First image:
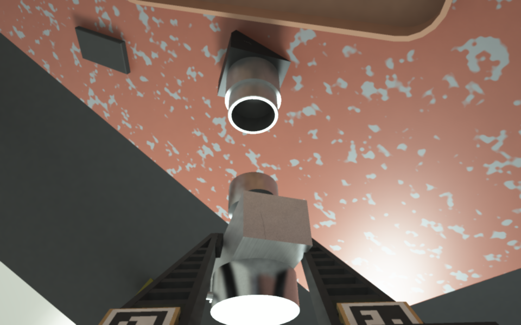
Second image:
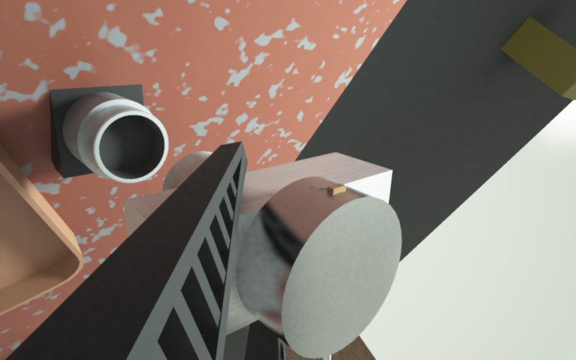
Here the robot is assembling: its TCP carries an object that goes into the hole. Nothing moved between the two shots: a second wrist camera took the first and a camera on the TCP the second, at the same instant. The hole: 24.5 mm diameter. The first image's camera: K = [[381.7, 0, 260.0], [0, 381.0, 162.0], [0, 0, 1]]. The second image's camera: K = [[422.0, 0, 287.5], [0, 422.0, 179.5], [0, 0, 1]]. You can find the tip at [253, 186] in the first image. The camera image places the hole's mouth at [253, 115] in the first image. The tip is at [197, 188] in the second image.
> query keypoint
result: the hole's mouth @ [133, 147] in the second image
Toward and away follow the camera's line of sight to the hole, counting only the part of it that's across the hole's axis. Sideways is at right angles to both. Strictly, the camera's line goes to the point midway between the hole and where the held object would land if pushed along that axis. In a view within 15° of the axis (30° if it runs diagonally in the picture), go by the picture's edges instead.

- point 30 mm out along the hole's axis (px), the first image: [253, 156]
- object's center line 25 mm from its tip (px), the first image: [254, 233]
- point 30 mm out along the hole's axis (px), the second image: [169, 168]
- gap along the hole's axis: 49.8 mm
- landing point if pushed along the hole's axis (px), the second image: [131, 149]
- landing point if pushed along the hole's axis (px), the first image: [252, 114]
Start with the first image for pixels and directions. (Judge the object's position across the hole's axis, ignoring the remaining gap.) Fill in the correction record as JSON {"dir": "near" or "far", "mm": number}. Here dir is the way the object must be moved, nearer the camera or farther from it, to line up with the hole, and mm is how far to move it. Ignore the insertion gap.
{"dir": "far", "mm": 0.8}
